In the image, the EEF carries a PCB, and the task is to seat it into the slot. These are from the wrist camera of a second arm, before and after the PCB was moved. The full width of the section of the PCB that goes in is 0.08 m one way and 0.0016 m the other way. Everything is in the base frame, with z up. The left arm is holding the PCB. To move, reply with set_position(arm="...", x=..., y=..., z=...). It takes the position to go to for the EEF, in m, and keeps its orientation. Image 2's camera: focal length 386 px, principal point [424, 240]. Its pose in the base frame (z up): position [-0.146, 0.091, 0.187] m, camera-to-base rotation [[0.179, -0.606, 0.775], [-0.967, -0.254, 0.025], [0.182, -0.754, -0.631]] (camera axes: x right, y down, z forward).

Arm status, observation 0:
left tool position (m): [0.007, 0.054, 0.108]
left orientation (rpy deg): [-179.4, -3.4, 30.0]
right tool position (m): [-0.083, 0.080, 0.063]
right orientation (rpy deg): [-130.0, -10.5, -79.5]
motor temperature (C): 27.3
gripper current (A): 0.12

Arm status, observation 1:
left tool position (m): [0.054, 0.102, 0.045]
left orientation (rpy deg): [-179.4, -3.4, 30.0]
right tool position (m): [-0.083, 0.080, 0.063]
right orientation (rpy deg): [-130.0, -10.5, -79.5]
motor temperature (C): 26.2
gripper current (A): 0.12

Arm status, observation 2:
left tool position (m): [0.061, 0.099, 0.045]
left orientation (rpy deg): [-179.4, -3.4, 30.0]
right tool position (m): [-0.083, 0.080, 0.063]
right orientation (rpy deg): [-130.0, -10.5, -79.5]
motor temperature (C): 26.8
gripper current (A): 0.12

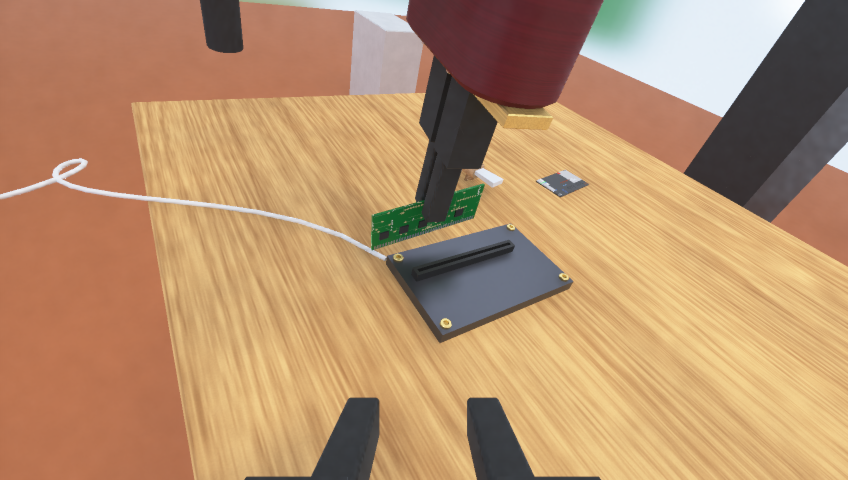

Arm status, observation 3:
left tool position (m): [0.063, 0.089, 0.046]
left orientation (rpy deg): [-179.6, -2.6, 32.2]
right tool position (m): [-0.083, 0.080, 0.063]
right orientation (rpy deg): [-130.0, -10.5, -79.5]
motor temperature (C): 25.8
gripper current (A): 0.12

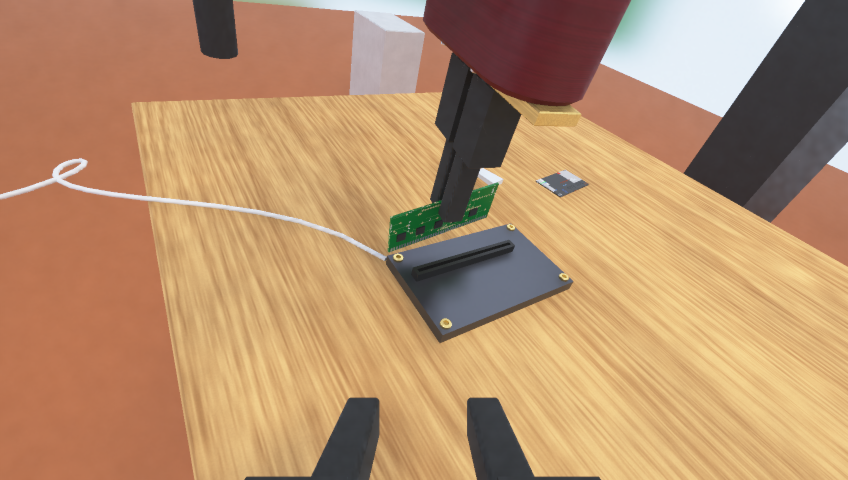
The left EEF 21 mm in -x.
set_position(arm="left", x=0.042, y=0.089, z=0.046)
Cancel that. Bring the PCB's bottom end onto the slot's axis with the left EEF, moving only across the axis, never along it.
set_position(arm="left", x=0.056, y=0.066, z=0.046)
